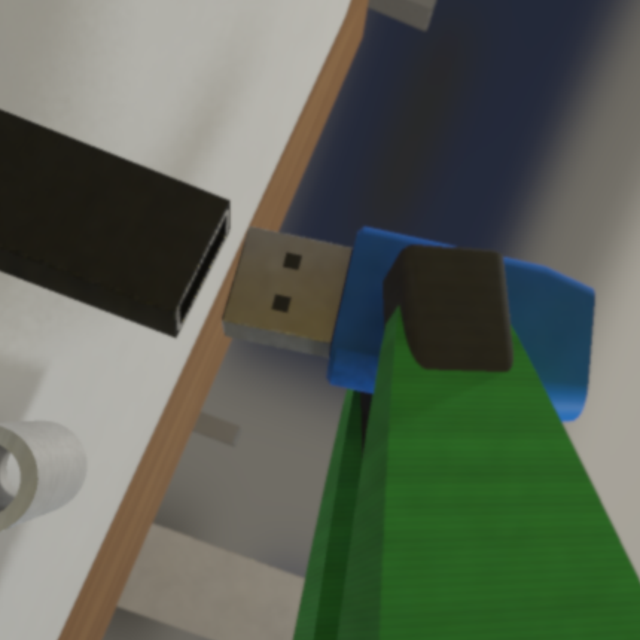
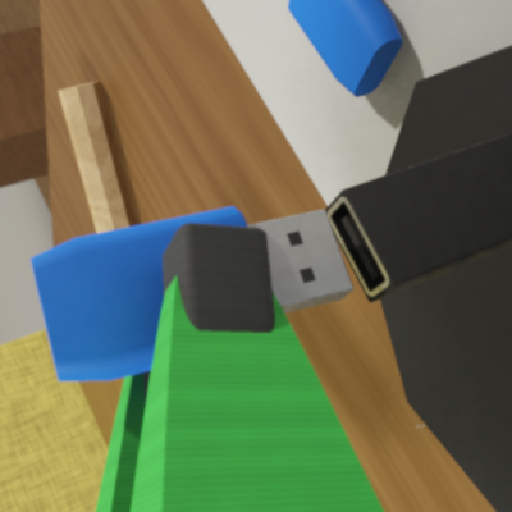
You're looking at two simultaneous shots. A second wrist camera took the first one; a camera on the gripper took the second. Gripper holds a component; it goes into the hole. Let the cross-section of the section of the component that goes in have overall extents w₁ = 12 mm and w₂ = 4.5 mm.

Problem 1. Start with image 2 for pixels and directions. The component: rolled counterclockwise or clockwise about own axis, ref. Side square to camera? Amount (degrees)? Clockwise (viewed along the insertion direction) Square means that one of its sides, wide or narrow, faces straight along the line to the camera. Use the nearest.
16° counterclockwise
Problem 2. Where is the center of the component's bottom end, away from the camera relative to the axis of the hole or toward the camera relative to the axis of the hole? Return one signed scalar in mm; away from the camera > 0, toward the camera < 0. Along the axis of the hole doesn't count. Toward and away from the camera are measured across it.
0.1
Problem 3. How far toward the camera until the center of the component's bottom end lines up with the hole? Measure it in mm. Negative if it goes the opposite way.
0.1
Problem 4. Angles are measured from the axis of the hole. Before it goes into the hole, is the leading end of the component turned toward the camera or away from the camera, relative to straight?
toward
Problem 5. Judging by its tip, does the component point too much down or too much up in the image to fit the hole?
down
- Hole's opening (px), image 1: (203, 269)
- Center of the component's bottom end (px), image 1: (236, 280)
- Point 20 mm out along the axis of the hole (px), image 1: (372, 335)
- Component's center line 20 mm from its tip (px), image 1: (412, 317)
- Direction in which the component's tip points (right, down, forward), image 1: [-0.98, -0.21, -0.06]
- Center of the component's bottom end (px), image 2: (334, 254)
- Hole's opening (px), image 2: (357, 246)
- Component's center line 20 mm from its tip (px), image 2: (195, 285)
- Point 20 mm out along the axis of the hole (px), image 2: (232, 293)
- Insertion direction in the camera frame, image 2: [0.89, -0.32, 0.33]
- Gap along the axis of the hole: 3.8 mm
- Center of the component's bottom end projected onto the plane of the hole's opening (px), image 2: (356, 245)
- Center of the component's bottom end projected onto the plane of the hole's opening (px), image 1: (204, 268)
